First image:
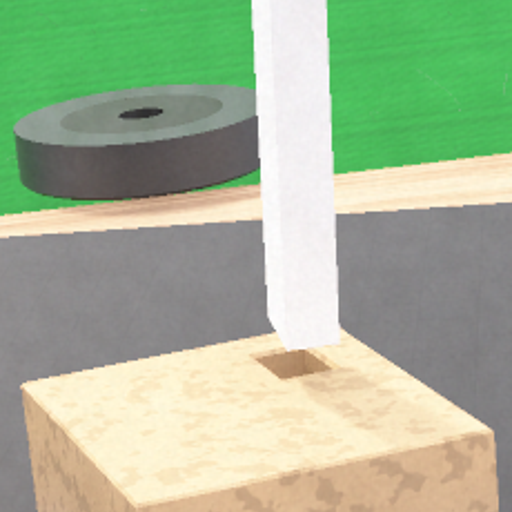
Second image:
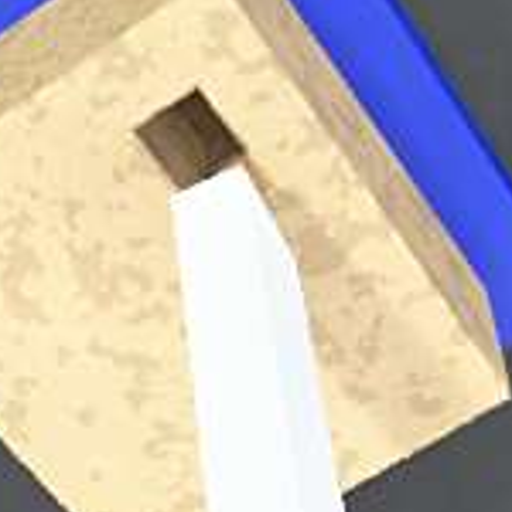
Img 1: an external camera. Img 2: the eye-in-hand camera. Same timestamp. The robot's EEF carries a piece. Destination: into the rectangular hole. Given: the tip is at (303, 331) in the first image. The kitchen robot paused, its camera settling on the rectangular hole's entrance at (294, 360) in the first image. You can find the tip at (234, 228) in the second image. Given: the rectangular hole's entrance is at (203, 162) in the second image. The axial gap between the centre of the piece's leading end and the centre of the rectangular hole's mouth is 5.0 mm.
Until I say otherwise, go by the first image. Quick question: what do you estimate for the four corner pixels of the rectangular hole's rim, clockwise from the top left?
(253, 354), (303, 344), (336, 367), (284, 378)

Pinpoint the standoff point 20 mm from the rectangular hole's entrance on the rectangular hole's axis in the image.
(280, 205)

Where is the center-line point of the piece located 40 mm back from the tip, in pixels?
(288, 13)

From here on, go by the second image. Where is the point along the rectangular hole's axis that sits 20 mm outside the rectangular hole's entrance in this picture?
(205, 274)

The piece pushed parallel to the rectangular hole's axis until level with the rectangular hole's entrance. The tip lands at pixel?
(233, 201)

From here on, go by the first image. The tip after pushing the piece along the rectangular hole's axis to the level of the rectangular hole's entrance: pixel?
(306, 370)

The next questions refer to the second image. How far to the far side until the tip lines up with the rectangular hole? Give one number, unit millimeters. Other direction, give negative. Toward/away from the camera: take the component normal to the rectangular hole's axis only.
-4

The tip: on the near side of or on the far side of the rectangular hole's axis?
Far side

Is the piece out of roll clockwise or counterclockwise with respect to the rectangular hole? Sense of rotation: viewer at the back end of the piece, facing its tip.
Clockwise

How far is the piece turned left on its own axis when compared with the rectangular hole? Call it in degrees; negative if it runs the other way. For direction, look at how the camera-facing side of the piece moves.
-9

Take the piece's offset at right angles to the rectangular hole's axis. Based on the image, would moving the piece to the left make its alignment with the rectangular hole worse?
No

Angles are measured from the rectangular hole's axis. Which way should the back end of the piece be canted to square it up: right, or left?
It should be canted left.

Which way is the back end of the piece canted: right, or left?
It's canted right.

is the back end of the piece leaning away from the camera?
yes

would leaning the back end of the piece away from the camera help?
no

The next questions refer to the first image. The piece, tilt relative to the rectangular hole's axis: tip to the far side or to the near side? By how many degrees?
Far side, 6°

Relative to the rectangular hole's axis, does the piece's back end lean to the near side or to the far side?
Near side
